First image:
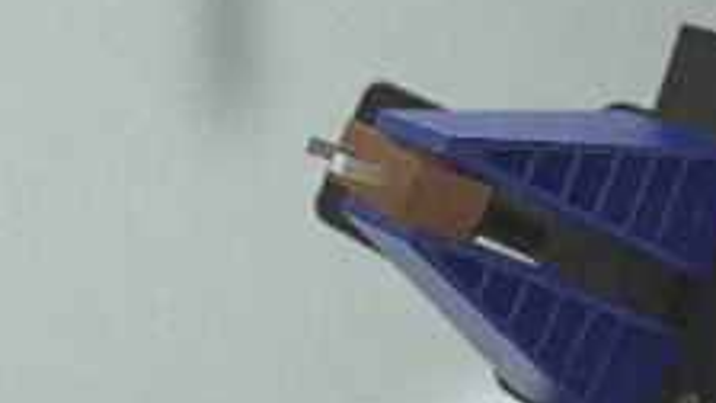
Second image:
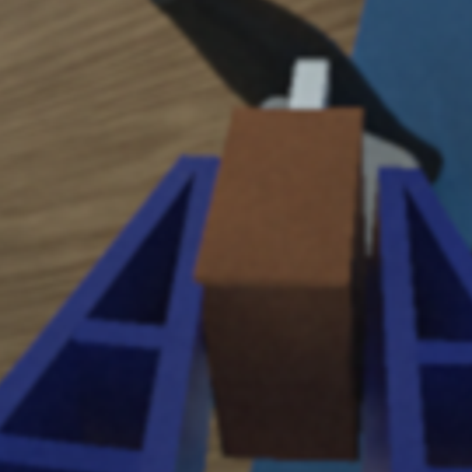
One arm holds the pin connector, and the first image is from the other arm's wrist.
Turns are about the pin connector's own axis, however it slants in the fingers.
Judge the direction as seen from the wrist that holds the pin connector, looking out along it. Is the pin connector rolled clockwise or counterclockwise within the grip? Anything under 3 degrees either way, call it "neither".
Counterclockwise
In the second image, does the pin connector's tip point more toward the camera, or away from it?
Away
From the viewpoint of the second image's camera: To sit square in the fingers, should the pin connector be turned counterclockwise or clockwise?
Clockwise
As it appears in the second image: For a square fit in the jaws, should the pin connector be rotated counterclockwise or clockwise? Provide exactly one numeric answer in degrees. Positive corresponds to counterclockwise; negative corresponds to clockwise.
-6
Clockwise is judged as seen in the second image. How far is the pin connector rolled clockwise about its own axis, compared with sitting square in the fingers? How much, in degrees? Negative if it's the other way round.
-6
